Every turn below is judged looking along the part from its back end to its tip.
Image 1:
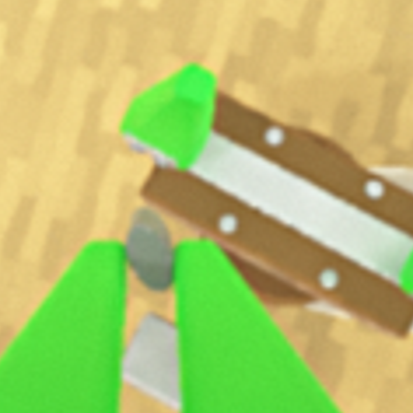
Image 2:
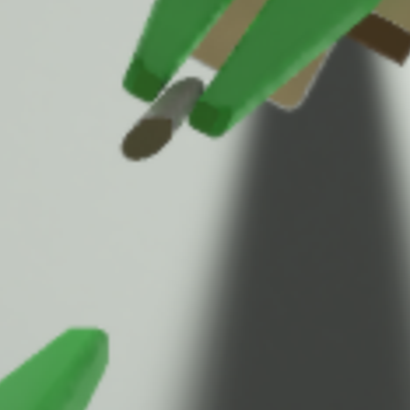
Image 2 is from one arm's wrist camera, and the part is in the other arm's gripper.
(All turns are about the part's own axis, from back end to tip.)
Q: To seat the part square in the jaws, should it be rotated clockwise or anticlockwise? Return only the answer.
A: Clockwise
